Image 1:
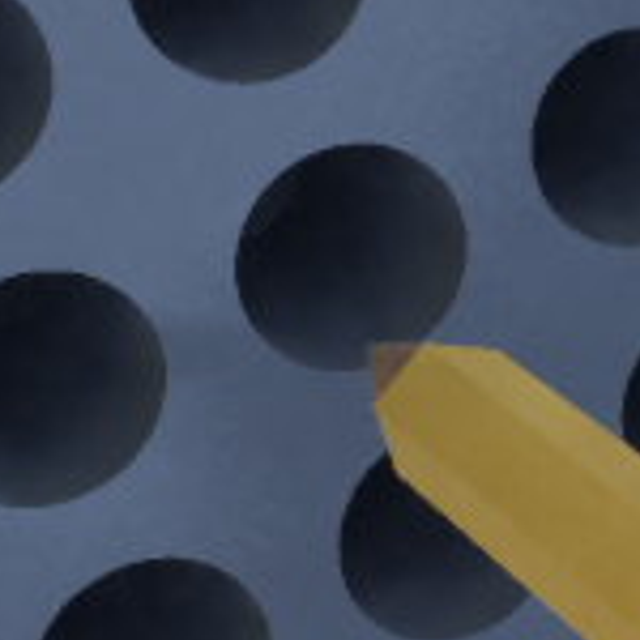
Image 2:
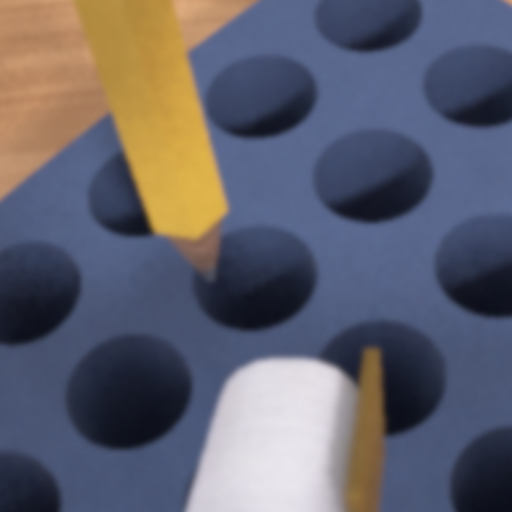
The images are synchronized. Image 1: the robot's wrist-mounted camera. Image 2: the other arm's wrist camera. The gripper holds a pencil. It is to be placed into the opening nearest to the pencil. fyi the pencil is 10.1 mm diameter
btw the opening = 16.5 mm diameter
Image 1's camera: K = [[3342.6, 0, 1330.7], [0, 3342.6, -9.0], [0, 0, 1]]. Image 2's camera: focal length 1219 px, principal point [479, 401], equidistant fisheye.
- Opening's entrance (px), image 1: [353, 257]
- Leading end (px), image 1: [371, 349]
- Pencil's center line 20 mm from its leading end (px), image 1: [469, 428]
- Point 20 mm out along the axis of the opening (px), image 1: [446, 323]
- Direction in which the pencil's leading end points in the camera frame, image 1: [-0.55, -0.17, 0.82]
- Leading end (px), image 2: [210, 278]
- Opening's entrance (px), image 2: [254, 277]
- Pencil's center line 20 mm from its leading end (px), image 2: [180, 183]
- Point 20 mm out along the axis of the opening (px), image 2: [233, 183]
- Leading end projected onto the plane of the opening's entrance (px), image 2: [215, 295]
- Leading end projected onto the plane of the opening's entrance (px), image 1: [353, 335]

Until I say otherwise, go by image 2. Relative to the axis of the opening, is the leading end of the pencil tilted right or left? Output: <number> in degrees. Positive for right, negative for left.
1

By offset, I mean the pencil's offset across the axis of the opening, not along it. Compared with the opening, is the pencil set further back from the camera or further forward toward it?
Further forward

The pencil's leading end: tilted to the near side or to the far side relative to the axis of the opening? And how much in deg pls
0°
